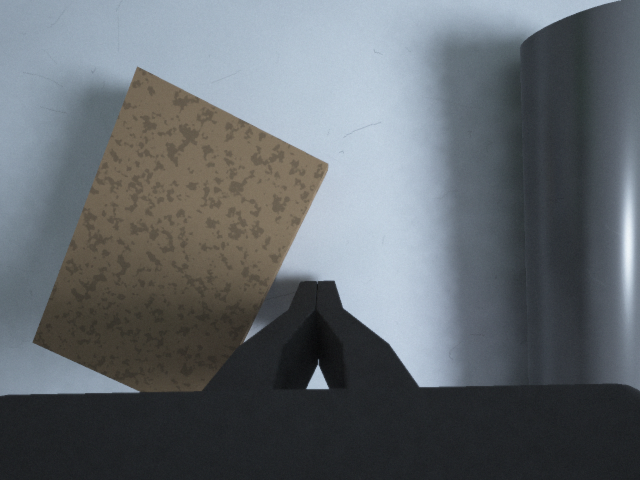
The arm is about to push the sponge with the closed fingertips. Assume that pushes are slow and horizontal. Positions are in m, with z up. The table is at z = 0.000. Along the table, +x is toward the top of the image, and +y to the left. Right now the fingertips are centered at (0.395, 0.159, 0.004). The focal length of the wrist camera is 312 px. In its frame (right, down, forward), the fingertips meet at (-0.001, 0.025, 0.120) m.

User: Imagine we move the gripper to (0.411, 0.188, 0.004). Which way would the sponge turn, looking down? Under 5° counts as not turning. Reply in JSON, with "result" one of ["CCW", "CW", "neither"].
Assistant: {"result": "neither"}

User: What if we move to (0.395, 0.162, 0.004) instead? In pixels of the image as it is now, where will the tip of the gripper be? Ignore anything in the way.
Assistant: (310, 306)
